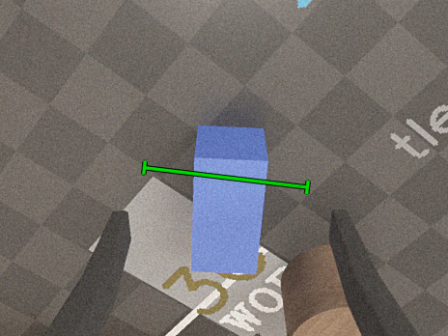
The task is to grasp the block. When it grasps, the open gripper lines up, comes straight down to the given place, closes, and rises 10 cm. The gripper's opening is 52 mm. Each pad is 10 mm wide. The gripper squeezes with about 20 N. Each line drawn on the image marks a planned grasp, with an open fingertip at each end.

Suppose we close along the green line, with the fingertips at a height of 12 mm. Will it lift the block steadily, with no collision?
Yes
